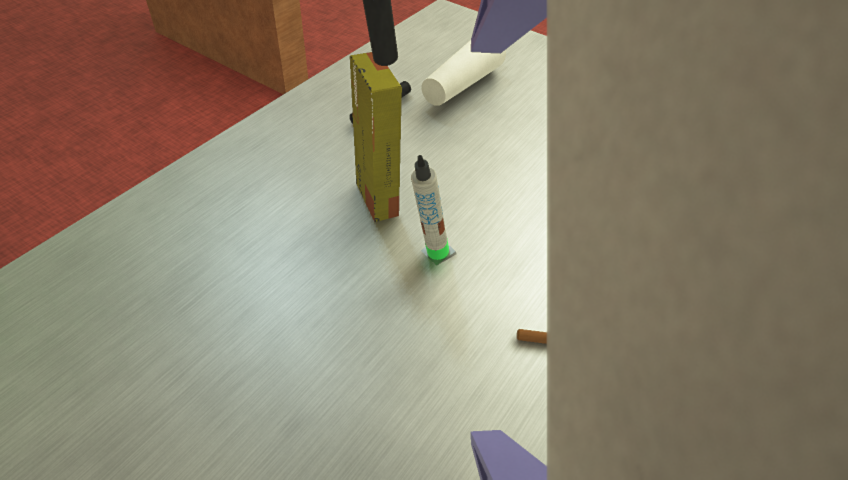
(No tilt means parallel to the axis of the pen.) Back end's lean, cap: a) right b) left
a
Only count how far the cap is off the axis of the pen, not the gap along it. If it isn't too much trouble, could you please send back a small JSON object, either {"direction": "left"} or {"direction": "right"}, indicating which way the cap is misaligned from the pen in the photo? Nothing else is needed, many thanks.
{"direction": "left"}
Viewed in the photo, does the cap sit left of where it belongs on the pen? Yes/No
Yes
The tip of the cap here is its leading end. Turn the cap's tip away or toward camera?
toward
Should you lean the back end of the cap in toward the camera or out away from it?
away
